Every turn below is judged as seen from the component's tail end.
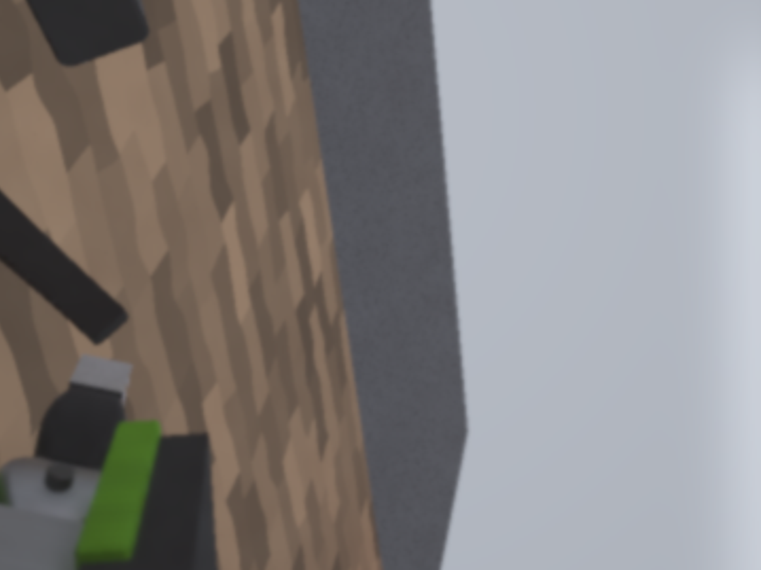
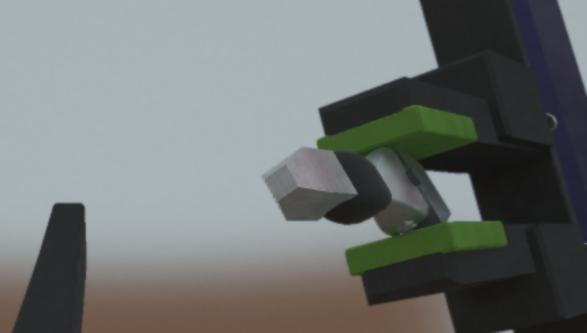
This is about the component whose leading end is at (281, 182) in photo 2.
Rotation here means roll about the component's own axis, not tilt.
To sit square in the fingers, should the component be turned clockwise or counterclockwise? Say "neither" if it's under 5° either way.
Counterclockwise
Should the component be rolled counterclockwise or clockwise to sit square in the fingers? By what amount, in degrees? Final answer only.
Counterclockwise, 16.4°
